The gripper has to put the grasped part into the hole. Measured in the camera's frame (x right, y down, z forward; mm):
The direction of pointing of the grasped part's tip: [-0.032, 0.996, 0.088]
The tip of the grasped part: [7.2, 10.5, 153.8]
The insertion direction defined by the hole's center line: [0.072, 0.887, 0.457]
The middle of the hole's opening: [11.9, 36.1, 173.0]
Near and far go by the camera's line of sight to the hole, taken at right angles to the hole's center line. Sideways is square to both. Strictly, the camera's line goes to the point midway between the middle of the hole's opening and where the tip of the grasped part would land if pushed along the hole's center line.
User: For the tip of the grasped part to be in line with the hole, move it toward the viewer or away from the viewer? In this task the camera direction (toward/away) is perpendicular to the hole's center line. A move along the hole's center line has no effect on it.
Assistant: Away

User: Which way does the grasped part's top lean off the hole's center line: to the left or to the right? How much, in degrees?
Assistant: Right, 5 degrees

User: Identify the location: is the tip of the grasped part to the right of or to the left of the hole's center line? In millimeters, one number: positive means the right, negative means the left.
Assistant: -2.3

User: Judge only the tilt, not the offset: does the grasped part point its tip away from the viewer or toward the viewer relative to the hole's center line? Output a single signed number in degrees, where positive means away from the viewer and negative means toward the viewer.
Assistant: -22
